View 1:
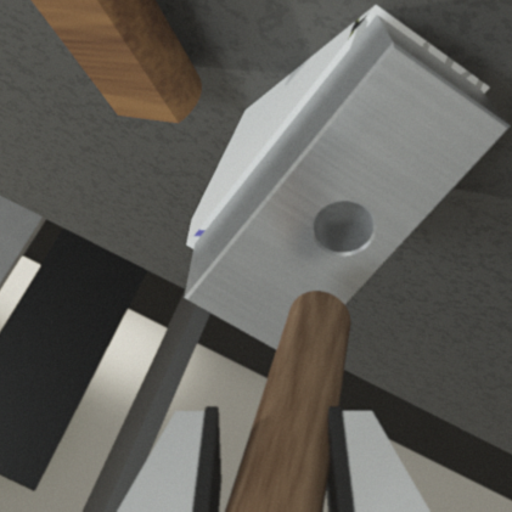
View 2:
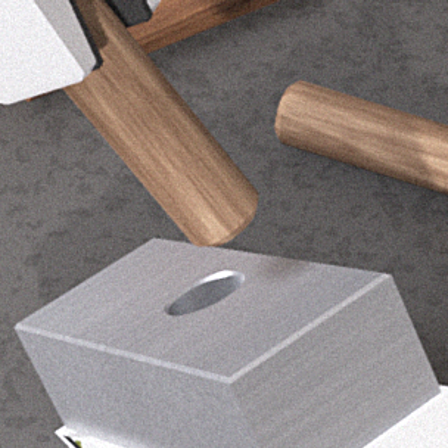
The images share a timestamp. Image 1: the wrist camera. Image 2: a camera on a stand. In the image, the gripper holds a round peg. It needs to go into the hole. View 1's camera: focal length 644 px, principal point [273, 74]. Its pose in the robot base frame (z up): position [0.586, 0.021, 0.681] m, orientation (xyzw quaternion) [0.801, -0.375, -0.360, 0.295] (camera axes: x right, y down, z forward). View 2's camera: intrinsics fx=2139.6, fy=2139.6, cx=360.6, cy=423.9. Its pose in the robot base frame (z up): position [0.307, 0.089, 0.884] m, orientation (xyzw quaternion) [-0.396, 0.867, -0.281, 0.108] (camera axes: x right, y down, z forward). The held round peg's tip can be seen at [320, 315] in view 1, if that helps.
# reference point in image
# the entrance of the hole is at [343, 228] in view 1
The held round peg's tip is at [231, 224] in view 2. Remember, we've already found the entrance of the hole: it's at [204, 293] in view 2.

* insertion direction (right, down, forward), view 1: [0.00, -0.35, 0.94]
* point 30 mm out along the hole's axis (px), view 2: [122, 120]
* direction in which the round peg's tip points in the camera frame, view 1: [0.20, -0.19, 0.96]

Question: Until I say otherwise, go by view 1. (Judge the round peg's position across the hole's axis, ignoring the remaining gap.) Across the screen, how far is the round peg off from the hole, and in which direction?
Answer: 7 mm to the left

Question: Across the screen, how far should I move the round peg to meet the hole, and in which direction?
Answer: 7 mm to the right

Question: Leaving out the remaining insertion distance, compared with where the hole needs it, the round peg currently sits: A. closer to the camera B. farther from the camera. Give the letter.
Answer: B

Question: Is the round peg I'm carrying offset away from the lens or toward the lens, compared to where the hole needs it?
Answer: It's offset away from the lens.

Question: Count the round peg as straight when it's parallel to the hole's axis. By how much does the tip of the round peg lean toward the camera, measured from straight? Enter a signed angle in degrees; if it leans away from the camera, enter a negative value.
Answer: -11°

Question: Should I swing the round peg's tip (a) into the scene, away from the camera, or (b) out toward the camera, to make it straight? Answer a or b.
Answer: b

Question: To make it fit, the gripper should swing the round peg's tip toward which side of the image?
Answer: Left

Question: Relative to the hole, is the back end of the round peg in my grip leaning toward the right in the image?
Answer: No
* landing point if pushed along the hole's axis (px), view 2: [261, 291]
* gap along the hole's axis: 12 mm
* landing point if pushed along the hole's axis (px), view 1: [316, 277]
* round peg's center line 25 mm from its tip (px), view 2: [127, 98]
